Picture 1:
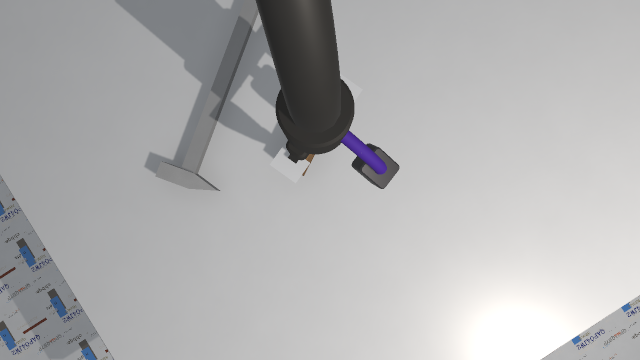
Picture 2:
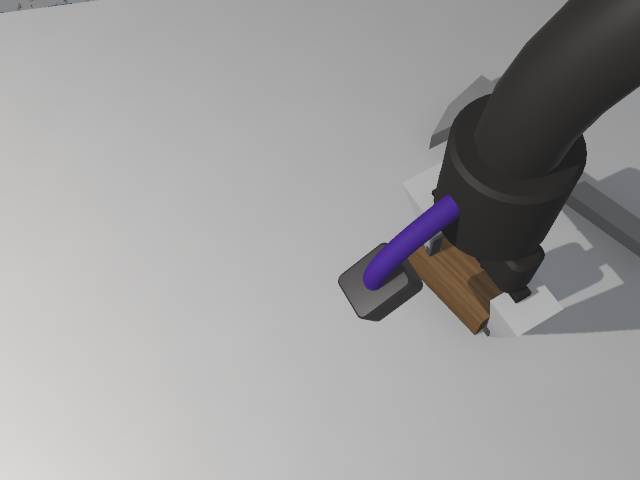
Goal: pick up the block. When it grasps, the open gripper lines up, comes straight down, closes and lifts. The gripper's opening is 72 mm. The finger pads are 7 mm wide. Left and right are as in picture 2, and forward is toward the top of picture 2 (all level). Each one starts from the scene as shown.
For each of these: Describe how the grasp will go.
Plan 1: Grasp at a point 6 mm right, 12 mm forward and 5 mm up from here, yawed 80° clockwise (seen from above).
The fingers miss it, and close on air.
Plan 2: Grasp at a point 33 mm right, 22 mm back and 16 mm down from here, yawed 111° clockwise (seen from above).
It slips out as the fingers close.
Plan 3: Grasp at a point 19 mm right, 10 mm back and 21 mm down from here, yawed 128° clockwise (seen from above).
It slips out as the fingers close.
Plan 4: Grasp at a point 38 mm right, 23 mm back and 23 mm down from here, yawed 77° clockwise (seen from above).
The fingers miss it, and close on air.
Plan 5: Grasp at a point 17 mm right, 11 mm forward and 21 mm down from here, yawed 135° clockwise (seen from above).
A finger hits the block on the way in.
